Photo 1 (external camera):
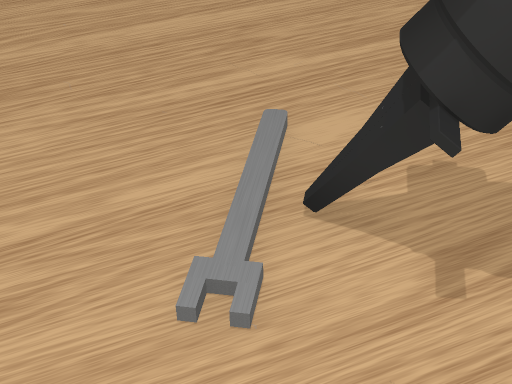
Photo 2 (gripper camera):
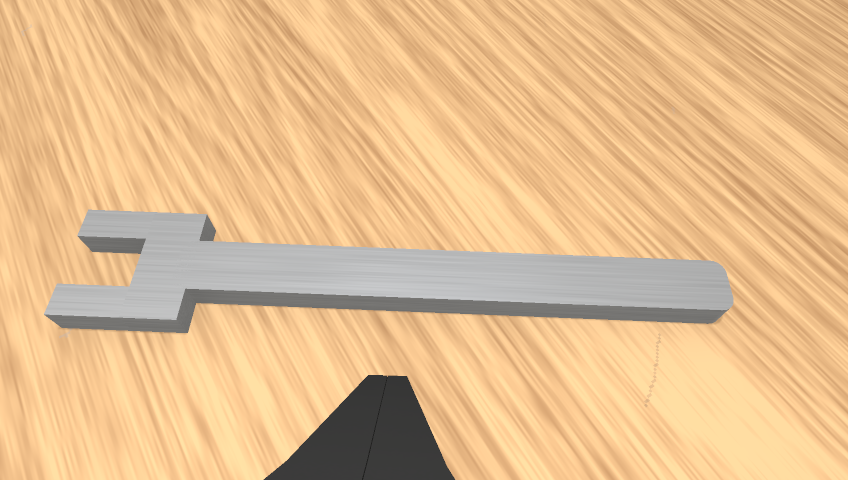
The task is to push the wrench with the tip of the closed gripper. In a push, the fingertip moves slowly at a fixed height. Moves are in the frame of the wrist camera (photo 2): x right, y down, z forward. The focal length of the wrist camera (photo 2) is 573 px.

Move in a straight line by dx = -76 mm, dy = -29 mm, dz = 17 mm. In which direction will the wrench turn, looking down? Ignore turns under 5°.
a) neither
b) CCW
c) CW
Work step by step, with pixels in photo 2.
The push goes from [387, 390] to [133, 275].
In photo 2, it goes mostly left.
The center of mass is at [366, 278].
The push's line passes below the center of mass.
Pushing left, below the center of mass, turns it clockwise.
Answer: c

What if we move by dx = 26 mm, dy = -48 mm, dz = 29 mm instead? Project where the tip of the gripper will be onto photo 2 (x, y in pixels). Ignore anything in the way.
[475, 215]
